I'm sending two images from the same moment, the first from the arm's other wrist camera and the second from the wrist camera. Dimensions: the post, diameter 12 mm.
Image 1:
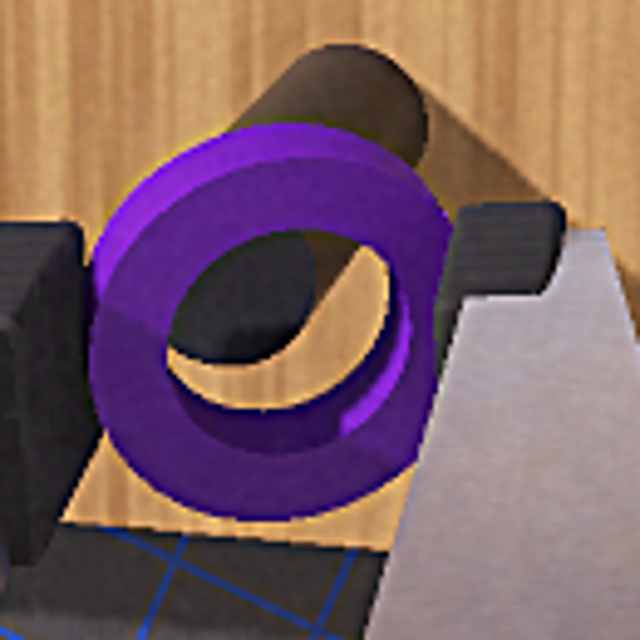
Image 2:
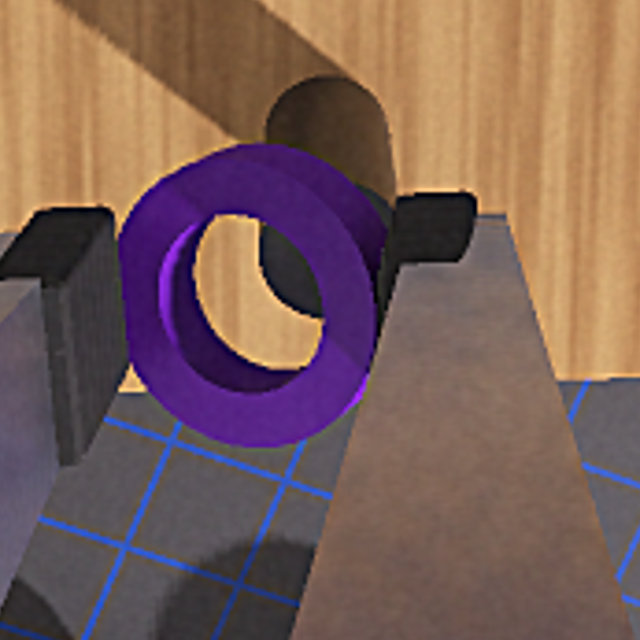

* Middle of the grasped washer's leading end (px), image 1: (272, 301)
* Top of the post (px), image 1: (220, 275)
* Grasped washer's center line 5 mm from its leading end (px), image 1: (288, 338)
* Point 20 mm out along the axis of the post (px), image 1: (108, 410)
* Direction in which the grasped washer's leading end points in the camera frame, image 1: [-0.32, -0.26, 0.91]
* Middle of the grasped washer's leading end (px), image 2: (273, 282)
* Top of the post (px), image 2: (332, 250)
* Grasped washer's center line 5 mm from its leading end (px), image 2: (243, 302)
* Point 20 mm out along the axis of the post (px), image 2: (337, 352)
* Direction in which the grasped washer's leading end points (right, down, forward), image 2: [0.32, -0.12, 0.94]
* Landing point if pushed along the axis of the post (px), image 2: (274, 259)
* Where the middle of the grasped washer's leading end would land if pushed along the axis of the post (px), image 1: (295, 270)

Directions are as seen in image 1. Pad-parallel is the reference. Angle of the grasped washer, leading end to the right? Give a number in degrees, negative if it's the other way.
-19

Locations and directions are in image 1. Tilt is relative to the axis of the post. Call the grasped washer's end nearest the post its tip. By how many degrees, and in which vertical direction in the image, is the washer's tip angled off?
4° up

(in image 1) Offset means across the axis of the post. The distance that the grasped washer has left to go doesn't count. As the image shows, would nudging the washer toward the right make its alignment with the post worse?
Yes

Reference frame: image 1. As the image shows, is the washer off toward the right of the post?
Yes
